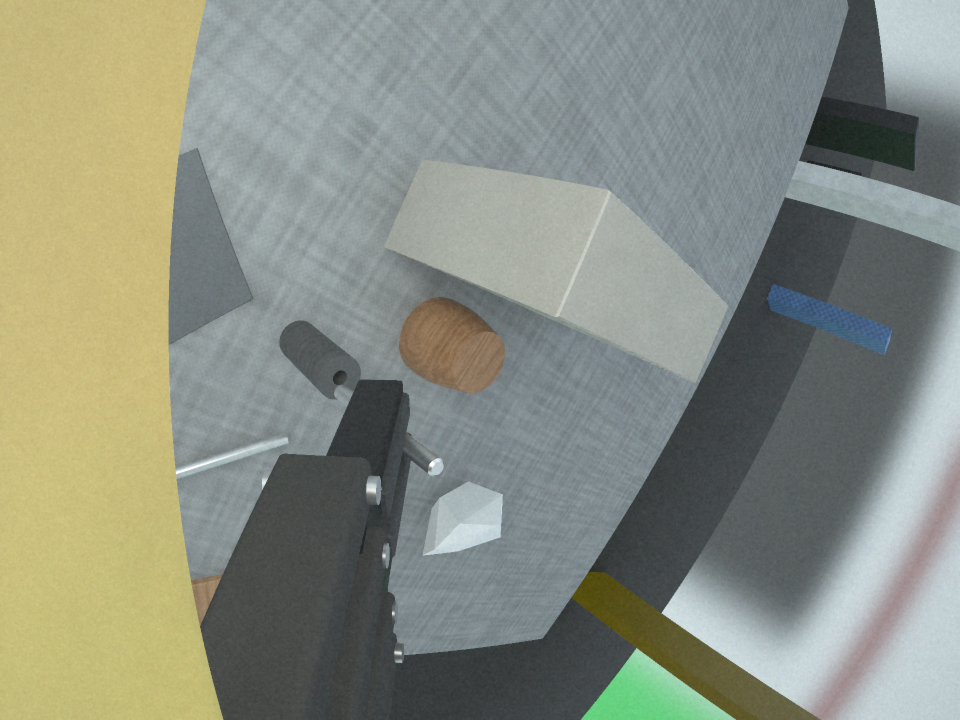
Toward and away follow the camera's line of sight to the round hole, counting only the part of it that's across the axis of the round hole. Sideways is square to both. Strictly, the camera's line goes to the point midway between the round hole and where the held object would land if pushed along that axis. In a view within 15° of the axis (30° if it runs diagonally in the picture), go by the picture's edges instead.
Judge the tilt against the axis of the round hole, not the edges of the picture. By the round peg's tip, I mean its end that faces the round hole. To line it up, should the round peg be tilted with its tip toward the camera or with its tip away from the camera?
Tilt it 3° with its tip toward the camera.
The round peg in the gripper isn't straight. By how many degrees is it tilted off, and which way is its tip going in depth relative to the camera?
3°, tip away from the camera
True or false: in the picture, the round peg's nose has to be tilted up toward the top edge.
True
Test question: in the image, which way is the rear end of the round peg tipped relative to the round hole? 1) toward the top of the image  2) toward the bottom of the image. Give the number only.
1
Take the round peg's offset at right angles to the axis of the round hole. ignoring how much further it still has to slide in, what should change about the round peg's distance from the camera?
make it farther
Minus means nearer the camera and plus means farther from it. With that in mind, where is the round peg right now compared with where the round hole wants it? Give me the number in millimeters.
-2.2 mm
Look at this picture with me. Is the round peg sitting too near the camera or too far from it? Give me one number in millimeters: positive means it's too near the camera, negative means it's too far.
+2.2 mm
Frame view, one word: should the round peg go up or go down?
up
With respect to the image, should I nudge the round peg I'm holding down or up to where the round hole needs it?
up
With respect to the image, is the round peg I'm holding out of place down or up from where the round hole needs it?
down
